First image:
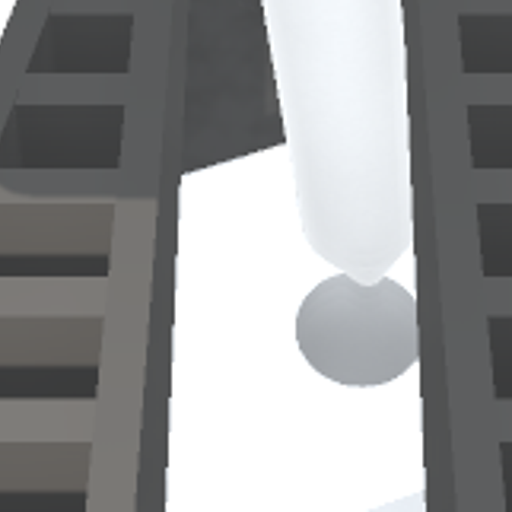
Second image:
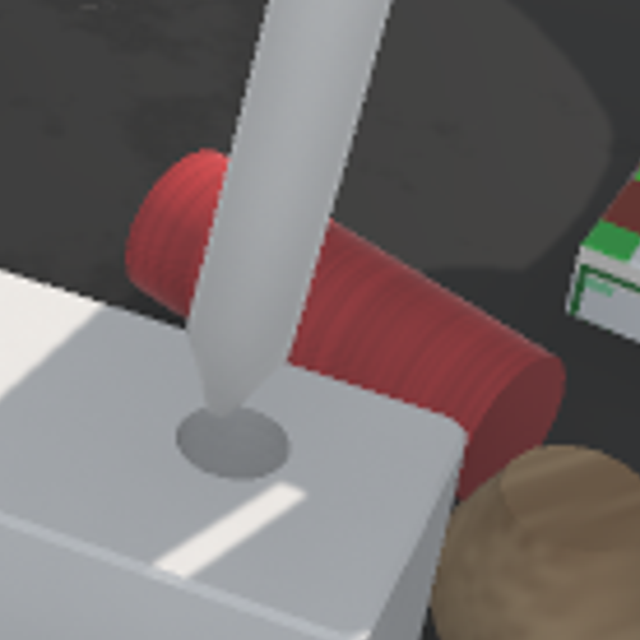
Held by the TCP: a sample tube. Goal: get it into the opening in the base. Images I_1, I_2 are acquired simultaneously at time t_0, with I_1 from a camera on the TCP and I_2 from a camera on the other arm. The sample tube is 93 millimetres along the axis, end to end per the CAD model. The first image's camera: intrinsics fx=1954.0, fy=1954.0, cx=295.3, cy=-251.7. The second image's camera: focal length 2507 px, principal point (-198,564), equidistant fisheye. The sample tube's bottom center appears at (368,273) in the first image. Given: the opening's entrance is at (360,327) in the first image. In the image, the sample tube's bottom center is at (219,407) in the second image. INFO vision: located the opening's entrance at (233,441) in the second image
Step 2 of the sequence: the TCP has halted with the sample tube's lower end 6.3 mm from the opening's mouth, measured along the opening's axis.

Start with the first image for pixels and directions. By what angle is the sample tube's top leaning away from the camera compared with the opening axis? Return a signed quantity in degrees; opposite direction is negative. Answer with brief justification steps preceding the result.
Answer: If it were straight, the sample tube would be seen about 33° from end-on
It's seen about 31° from end-on
Its top leans 33 - 31 = 2° nearer to the camera, so its bottom points further from the camera
Answer: -2
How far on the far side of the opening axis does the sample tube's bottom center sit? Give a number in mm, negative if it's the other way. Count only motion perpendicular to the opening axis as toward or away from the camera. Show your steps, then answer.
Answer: The first image: bottom at (368,273), opening at (360,327)
The second image: bottom at (219,407), opening at (233,441)
Let g be the gap along the axis, d the offset away from the first image's camera, and s the offset to the right in the first image
s ≈ 0.6 mm
In the first image it looks 5.7 mm out along the axis: 0.52 g + 0.85 d = 5.7
In the second image it looks 3.7 mm out along the axis: 0.77 g - 0.49 d + 0.4 s = 3.7
Solving: g = 6.3 mm, d = 2.8 mm
Answer: 2.8
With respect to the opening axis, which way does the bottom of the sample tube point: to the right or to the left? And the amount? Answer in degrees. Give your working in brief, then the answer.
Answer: Bottom at (368,273)
30 mm back along its center line: (346,108)
If it were straight, that would be at (376,100)
The difference has a component of 29.4 px to the left
At about 10.33 px/mm, that's 29.4 / 10.33 = 2.8 mm
Its top leans asin(2.8 / 30) = 5° that way, so its bottom points to the right
Answer: right, 5°
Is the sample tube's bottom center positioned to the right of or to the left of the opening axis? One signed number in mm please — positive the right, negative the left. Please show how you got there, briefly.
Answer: Bottom at (368,273), opening at (360,327)
Gap along the axis ≈ 6.3 mm
Pushed straight in, it lands at (367,305)
Its miss has a component of 5.9 px to the right
Scale that way ≈ 9.19 px/mm
Offset = 5.9 / 9.19 = 0.6 mm
Answer: 0.6
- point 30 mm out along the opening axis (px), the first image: (366,162)
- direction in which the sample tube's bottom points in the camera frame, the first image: [0.10, 0.72, 0.69]
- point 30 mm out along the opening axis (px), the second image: (263,241)
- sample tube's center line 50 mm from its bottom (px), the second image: (312,66)
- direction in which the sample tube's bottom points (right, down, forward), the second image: [-0.09, 0.69, 0.72]
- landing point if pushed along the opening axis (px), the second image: (213,448)
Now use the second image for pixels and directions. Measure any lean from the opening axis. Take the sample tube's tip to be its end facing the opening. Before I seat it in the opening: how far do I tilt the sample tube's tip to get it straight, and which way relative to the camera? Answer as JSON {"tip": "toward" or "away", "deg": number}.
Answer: {"tip": "toward", "deg": 2}
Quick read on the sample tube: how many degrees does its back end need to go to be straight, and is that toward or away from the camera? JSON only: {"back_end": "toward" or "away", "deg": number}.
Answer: {"back_end": "away", "deg": 2}
